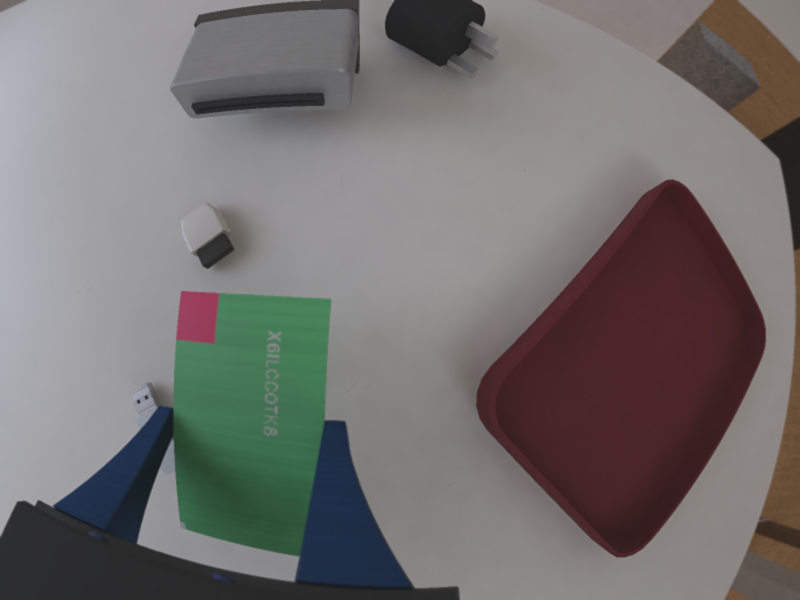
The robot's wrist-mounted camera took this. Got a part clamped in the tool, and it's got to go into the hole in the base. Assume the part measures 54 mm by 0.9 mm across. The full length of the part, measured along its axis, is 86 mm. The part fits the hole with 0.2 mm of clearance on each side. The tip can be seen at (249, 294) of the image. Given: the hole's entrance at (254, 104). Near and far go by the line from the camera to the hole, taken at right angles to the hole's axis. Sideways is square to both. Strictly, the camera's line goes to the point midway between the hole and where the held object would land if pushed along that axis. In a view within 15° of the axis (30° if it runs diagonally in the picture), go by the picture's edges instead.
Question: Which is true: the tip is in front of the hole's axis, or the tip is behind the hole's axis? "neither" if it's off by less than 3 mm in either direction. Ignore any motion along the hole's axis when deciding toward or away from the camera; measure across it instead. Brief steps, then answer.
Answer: Tip at (249, 294), hole at (254, 104)
Gap along the axis ≈ 82.2 mm
Pushed straight in, it lands at (281, 86)
Its miss has a component of 22.6 px toward the viewer
Scale that way ≈ 1.47 px/mm
Offset = 22.6 / 1.47 = 15.4 mm
Answer: In front
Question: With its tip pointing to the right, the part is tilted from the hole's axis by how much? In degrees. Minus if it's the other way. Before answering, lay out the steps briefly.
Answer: Tip at (249, 294)
50 mm back along its center line: (242, 450)
If it were straight, that would be at (247, 450)
The difference has a component of 5.3 px to the left
At about 3.05 px/mm, that's 5.3 / 3.05 = 1.7 mm
Its back end leans asin(1.7 / 50) = 2° that way, so its tip points to the right
Answer: 2
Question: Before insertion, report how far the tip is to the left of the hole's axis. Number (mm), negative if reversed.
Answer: -9.0
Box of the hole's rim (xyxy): [200, 100, 314, 111]
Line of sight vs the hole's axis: 54°
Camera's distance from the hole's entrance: 16.6 cm
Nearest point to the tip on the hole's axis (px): (223, 298)
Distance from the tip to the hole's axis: 17.9 mm
